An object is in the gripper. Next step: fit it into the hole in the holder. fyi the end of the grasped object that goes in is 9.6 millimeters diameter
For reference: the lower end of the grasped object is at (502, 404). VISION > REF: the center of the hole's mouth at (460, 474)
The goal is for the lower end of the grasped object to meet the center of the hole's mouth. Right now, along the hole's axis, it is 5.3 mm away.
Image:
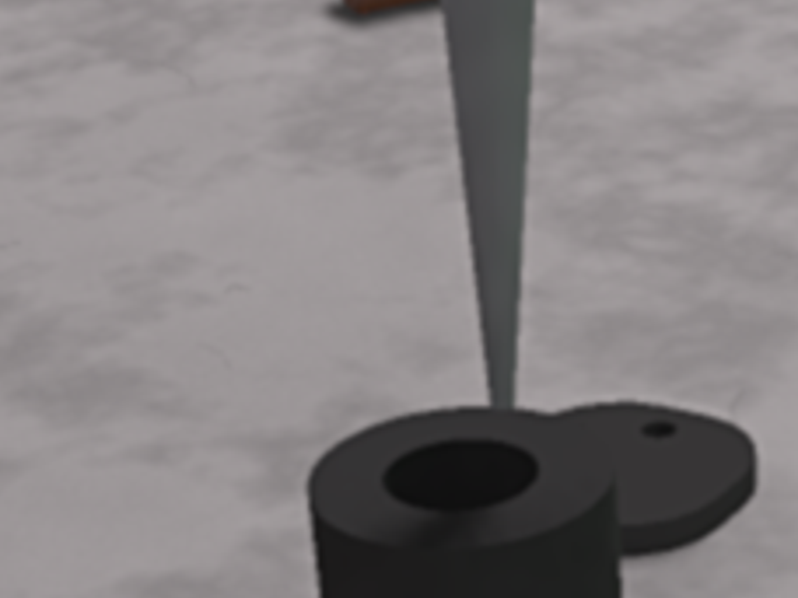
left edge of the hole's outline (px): (381, 480)
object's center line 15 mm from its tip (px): (495, 210)
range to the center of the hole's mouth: 25.5 cm
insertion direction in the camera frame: [0.06, 0.84, 0.55]
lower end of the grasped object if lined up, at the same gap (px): (455, 410)
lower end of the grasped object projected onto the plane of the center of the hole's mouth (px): (507, 468)
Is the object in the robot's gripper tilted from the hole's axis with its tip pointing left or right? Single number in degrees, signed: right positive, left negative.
-2
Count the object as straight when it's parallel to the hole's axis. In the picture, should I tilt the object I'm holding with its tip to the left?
No
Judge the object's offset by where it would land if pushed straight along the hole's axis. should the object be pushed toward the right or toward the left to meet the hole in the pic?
toward the left
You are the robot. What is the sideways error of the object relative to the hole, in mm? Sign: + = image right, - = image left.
+3.5 mm
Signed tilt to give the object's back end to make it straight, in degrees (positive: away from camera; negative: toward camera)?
-3°
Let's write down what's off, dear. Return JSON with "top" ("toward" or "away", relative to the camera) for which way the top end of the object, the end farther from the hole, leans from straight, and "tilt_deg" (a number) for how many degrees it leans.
{"top": "away", "tilt_deg": 3}
